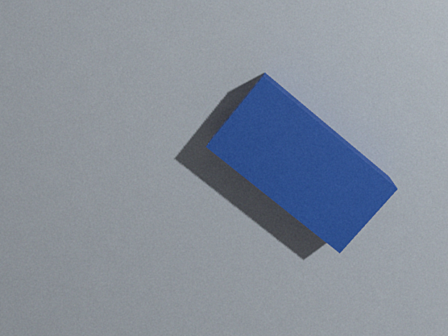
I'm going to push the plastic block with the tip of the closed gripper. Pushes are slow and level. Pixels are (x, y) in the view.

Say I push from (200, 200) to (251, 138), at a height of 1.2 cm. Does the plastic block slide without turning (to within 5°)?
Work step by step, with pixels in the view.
In the view, it goes mostly up.
The center of mass is at (302, 162).
The push's line passes left of the center of mass.
Pushing up, left of the center of mass, turns it clockwise.
Answer: No.
